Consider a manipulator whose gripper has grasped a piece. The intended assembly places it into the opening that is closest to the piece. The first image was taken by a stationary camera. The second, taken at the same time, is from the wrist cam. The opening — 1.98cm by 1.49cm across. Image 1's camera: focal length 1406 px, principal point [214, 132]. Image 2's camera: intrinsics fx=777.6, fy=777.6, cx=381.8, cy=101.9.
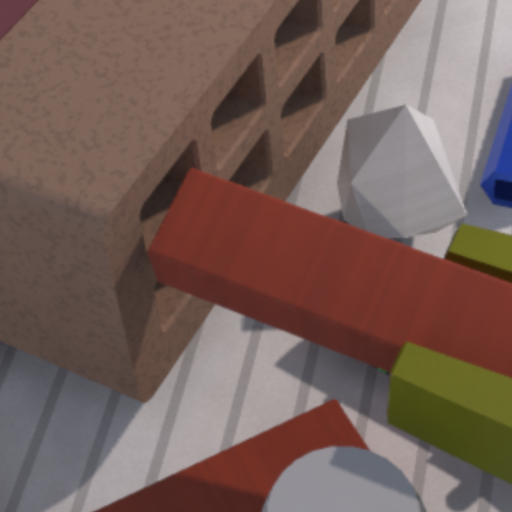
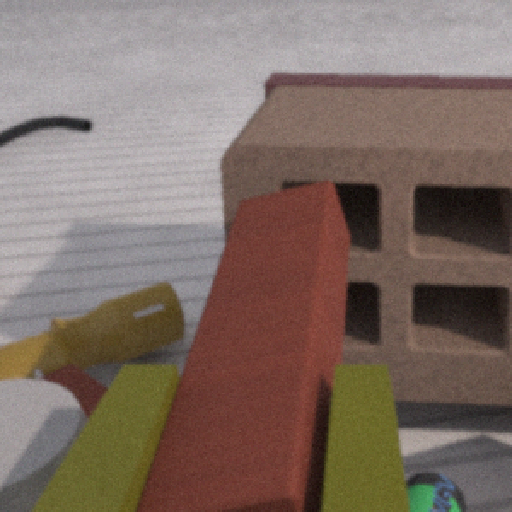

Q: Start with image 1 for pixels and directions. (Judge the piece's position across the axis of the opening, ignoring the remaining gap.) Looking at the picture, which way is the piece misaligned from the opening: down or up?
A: Down
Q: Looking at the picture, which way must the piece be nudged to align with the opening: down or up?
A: Up
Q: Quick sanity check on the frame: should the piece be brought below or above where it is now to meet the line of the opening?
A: Above
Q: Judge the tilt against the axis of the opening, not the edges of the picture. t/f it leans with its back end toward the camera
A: false
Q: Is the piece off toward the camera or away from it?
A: toward
